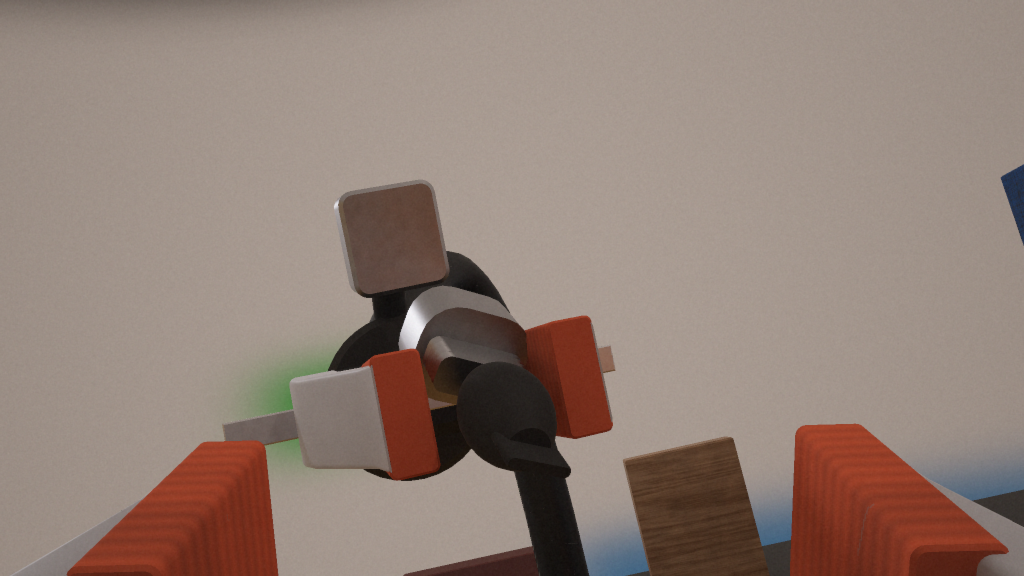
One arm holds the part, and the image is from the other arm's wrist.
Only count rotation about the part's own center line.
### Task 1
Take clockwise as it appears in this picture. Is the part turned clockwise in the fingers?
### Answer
yes
